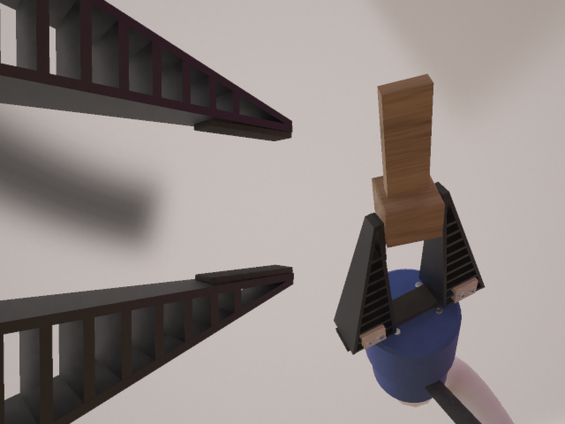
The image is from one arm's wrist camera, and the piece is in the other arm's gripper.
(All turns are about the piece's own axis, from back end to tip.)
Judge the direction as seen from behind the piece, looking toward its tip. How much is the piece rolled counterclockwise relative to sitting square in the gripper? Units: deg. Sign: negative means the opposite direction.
17.3

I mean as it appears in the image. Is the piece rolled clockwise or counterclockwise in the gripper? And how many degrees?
17.3° clockwise

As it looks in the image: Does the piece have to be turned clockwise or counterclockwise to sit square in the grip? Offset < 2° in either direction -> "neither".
Counterclockwise
